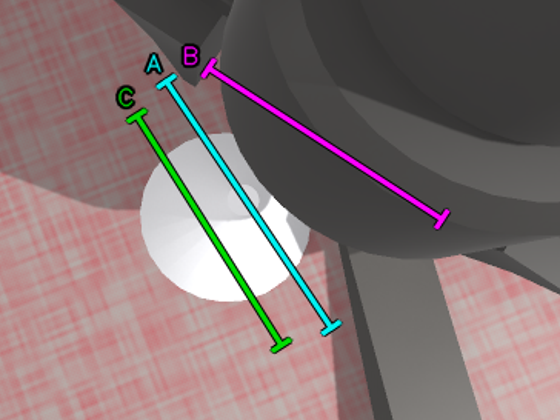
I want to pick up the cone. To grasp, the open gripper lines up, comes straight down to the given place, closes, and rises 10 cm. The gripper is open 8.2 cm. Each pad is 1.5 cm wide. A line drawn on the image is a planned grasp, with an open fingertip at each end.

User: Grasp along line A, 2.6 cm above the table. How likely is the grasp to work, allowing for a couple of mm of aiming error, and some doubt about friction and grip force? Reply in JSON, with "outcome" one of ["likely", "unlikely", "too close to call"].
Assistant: {"outcome": "unlikely"}
